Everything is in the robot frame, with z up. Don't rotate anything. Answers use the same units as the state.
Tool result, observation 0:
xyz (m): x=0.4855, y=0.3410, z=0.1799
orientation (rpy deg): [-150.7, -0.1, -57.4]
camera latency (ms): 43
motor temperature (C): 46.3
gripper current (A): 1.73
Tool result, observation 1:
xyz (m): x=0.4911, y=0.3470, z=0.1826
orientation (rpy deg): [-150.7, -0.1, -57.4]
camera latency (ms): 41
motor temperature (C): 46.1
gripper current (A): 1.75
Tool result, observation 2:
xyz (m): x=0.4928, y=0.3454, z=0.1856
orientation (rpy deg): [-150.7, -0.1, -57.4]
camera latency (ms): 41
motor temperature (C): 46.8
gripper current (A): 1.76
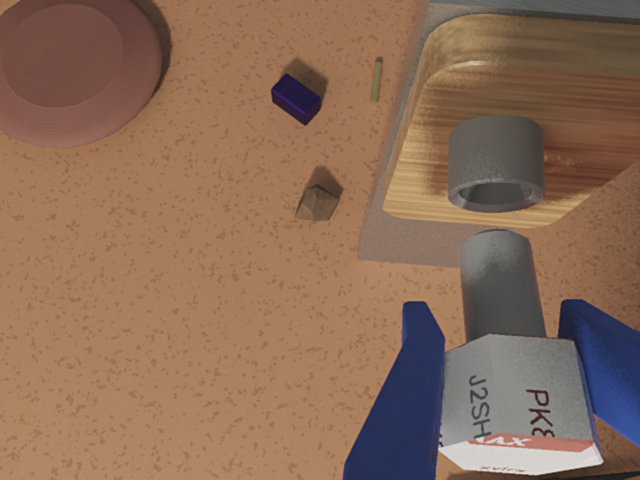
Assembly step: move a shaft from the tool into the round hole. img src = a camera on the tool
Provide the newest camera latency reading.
41 ms

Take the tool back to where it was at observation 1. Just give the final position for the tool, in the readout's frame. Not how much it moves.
x=0.4911, y=0.3470, z=0.1826
